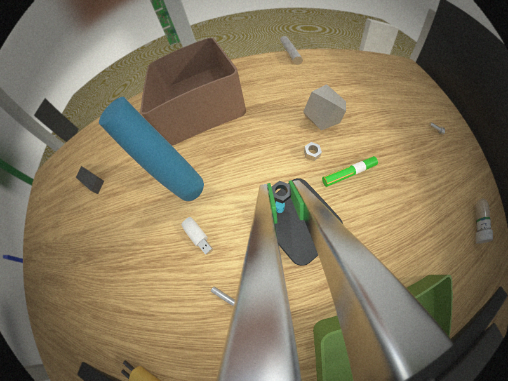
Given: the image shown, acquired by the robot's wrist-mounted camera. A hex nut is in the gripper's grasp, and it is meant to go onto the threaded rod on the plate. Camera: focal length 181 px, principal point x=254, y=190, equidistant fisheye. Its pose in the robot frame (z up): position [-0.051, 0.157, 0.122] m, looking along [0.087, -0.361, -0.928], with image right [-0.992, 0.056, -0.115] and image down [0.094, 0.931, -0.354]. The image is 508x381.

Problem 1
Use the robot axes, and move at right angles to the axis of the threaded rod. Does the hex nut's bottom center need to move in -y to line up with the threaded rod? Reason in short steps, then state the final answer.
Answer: Move right ≈ 0.0 mm, along [-0.98, 0.18, 0.00]
Move away from the camera ≈ -2.6 mm, along [-0.18, -0.98, 0.00]
y: 0.0 × 0.18 + -2.6 × -0.98 = 2.5 mm
Final answer: no

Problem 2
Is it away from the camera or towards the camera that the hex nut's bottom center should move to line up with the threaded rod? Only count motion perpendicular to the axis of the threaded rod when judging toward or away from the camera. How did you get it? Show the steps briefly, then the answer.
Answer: Bottom at x=280, y=194, threaded rod at x=280, y=204
Gap along the axis ≈ 17.2 mm
Pushed straight on, it lands at x=280, y=201
Its miss has a component of 3.2 px away from the camera
Scale that way ≈ 1.2 px/mm
Offset = 3.2 / 1.2 = 2.7 mm
Final answer: towards

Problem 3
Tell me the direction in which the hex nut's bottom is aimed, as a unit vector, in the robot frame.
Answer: [0.03, 0.03, -1.00]

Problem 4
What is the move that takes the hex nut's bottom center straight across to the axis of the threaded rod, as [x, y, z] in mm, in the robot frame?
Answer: [0.5, 2.6, 0.0]
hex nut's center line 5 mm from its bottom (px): x=281, y=191
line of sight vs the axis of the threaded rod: 16°
